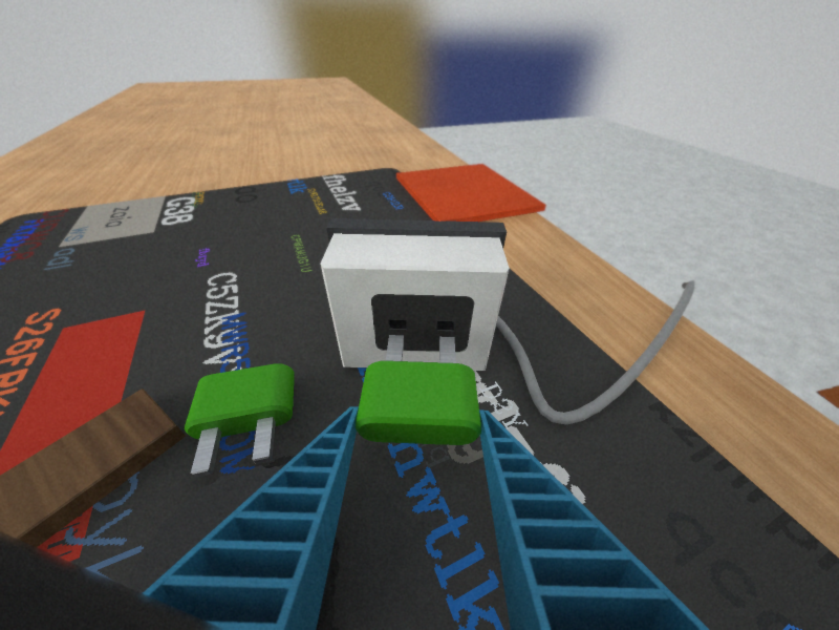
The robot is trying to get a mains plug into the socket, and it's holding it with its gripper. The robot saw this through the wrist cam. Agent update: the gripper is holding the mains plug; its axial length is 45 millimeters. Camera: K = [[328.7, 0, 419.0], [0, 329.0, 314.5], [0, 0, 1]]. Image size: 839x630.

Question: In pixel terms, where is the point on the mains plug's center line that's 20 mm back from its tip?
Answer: (420, 375)
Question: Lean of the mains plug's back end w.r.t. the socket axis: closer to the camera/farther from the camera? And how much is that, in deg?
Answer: 0°
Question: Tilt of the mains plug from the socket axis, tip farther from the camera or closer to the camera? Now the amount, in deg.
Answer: 0°
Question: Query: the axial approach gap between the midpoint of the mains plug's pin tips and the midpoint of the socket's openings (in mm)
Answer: 8
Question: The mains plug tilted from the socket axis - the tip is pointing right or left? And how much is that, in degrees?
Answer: 1° right
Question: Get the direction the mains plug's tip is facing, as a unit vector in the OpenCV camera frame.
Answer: [0.03, -0.66, 0.75]
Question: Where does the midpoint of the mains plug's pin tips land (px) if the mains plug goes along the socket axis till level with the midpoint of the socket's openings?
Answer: (422, 325)
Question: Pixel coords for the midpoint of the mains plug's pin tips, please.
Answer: (421, 338)
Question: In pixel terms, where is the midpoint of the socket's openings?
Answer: (422, 325)
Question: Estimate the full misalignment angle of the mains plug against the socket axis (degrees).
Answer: 1
